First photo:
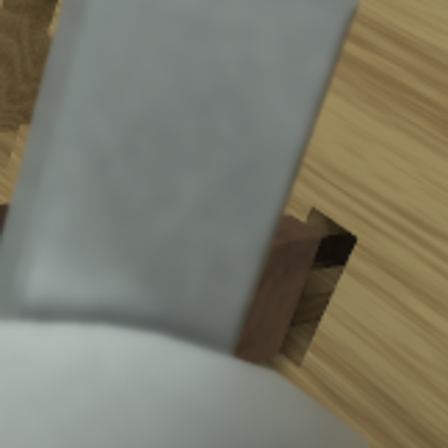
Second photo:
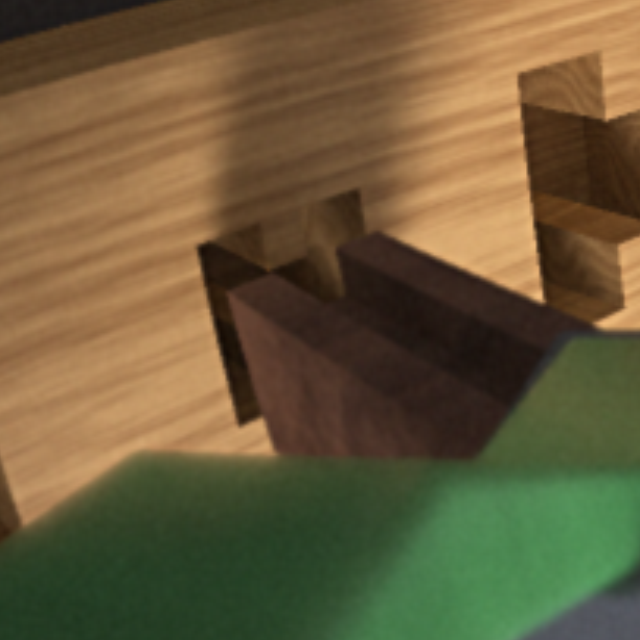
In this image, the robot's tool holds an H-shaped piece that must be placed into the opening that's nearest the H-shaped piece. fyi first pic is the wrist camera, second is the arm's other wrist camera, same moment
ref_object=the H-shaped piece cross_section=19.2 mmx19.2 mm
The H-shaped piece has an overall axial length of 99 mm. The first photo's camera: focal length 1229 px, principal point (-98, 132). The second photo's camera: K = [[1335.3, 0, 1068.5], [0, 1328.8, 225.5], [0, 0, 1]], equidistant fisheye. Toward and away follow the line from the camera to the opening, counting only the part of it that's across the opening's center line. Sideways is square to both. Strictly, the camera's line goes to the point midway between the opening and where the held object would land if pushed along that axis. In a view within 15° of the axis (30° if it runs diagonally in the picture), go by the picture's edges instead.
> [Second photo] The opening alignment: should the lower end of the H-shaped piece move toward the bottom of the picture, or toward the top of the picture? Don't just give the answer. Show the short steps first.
Tip at (322, 339), opening at (297, 306)
Gap along the axis ≈ 7.1 mm
Pushed straight in, it lands at (292, 324)
Its miss has a component of 18.0 px toward the bottom of the picture
Scale that way ≈ 8.76 px/mm
Offset = 18.0 / 8.76 = 2.1 mm
Final answer: Up
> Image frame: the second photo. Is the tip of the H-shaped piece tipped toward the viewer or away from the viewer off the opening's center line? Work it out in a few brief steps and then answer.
If it were straight, the H-shaped piece would be seen about 34° from end-on
It's seen about 30° from end-on
Its tail end leans 34 - 30 = 4° toward the viewer, so its tip points away from the viewer
Final answer: Away
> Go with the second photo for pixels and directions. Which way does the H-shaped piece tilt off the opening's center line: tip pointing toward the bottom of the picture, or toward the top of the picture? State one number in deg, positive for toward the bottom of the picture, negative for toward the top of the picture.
-2
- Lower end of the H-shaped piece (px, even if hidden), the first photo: (247, 259)
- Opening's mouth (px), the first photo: (270, 261)
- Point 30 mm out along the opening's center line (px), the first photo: (117, 284)
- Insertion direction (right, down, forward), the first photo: [0.83, -0.04, 0.55]
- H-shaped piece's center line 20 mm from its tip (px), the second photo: (408, 393)
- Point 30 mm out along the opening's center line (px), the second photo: (443, 377)
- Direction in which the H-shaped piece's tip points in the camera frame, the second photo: [-0.83, -0.20, 0.52]
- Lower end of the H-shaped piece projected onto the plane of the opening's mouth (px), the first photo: (280, 254)
